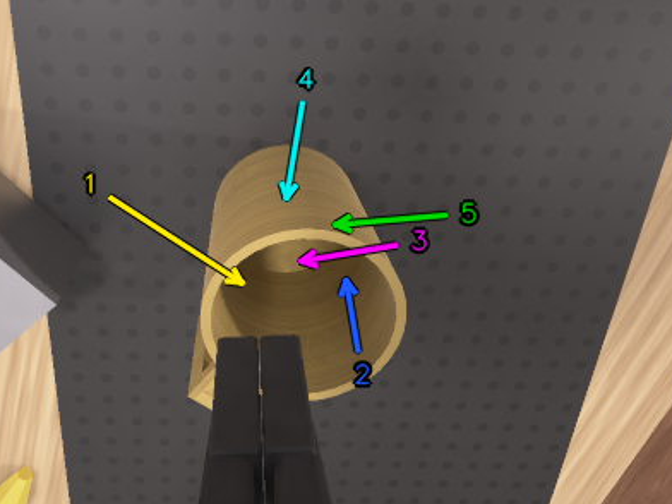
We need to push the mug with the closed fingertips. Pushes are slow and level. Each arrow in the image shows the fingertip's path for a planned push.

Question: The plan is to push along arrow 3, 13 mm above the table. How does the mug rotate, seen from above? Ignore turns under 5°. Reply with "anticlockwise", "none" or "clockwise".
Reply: clockwise
